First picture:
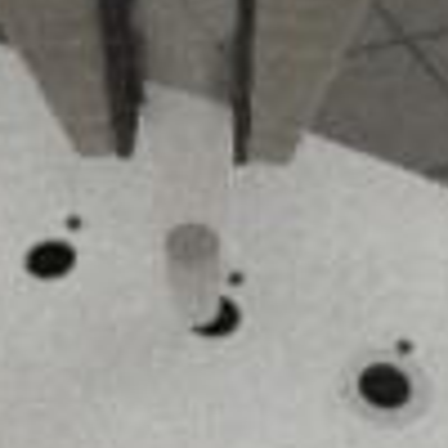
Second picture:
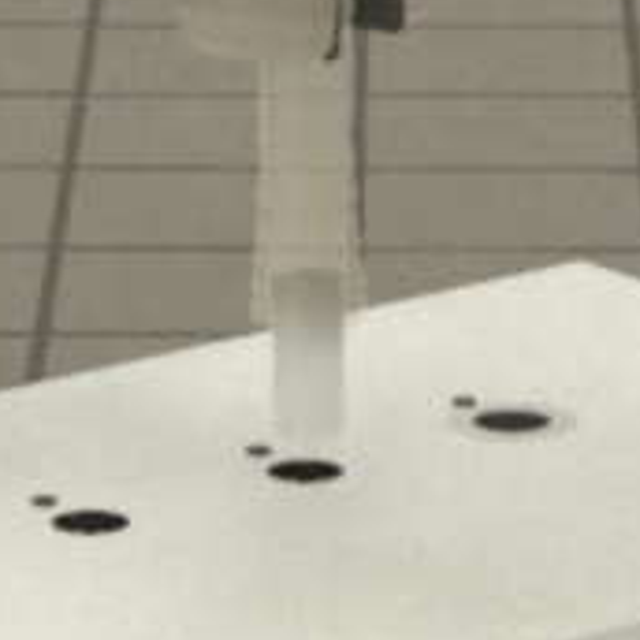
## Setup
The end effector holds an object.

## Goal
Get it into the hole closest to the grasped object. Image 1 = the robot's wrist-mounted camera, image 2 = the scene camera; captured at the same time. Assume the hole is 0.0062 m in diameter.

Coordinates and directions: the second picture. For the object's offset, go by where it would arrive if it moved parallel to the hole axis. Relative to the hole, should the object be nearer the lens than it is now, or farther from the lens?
Farther
